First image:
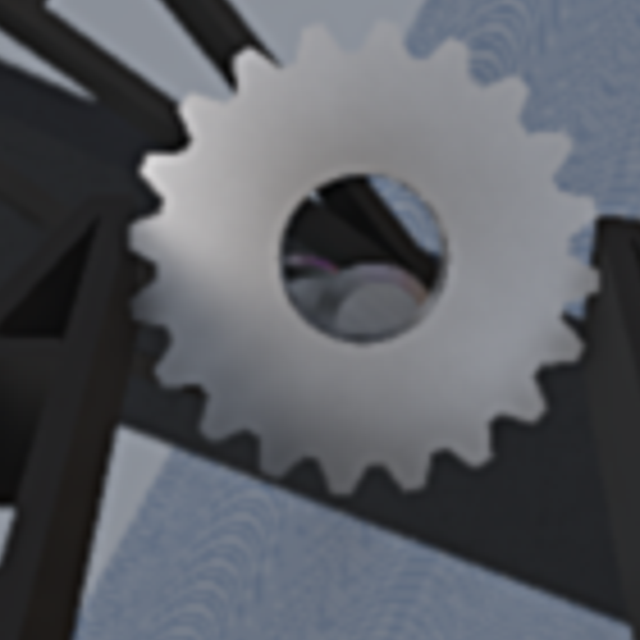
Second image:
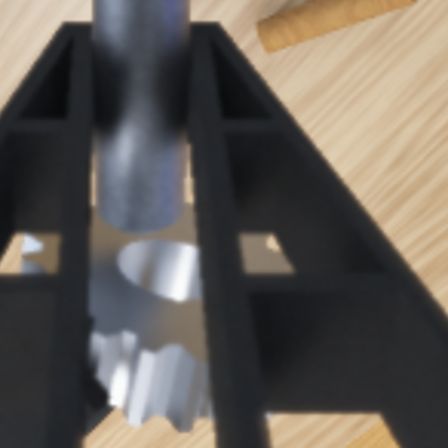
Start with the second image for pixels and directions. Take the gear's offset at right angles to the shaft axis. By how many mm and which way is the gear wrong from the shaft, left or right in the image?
4 mm right

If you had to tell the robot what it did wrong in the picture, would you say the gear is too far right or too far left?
I'd say it's too far right.

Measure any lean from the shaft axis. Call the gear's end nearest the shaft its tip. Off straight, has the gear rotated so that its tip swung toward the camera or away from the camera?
Away from the camera

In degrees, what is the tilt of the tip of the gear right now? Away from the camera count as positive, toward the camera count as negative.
+6.3°

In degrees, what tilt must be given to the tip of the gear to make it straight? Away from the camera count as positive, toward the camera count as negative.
-6.3°

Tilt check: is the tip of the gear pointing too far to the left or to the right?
right

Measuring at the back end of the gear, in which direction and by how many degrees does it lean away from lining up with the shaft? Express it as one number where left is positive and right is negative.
+9.8°

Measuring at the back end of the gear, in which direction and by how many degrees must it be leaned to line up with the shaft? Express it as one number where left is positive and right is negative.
-9.8°

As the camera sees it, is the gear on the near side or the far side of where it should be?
the near side
